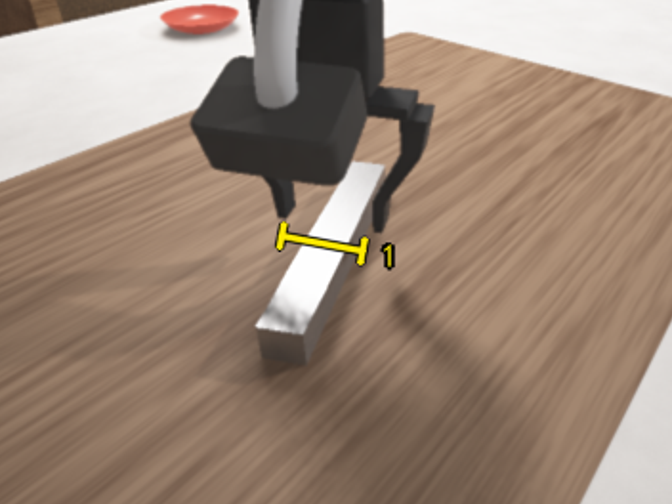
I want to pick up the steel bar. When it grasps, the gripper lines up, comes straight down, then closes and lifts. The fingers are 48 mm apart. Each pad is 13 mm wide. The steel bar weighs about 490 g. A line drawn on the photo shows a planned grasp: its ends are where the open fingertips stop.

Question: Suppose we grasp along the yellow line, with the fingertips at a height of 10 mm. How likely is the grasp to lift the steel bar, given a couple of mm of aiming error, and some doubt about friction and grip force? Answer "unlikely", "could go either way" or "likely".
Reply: likely
